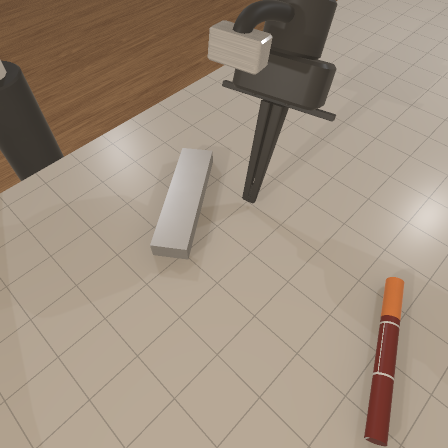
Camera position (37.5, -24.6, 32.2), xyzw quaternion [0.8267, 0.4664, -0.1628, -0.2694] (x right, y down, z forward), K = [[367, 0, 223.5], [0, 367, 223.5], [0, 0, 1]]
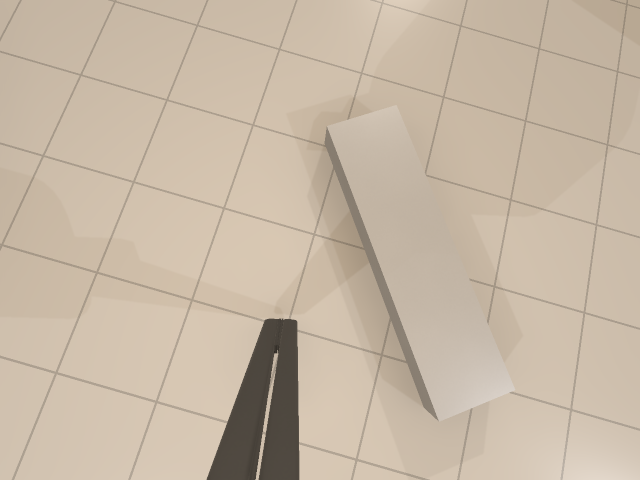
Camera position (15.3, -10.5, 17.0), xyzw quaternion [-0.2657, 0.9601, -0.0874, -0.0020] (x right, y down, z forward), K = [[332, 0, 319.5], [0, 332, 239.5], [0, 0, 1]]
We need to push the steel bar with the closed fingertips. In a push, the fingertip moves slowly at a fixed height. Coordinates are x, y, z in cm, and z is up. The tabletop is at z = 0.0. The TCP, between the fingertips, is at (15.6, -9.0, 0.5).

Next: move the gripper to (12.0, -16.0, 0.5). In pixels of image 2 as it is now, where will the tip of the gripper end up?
(414, 236)

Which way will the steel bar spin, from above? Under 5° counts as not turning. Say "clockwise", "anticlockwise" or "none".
clockwise

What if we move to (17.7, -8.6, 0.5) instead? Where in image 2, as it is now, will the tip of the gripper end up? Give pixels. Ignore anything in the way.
(238, 306)

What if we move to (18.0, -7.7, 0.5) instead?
(223, 319)

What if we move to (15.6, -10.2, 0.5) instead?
(295, 299)
